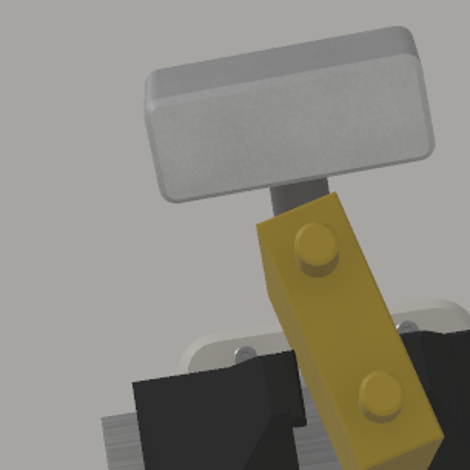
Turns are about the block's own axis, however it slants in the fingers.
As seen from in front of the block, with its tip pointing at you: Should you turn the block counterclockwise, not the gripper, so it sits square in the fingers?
No

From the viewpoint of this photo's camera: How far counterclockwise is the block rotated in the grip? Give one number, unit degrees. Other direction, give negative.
+14
